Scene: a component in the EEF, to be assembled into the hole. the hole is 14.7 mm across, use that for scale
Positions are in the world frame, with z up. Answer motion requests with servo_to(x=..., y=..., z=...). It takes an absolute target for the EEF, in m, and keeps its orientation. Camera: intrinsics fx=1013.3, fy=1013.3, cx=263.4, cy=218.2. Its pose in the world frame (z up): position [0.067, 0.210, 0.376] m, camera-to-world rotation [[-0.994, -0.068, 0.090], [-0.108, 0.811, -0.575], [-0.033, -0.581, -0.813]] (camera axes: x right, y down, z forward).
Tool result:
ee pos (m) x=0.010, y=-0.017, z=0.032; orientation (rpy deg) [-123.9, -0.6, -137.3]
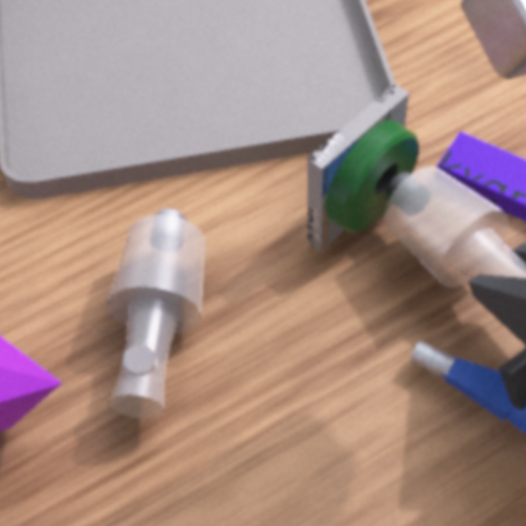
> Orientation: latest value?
[-123.9, -0.6, -137.3]
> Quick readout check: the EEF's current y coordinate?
-0.017
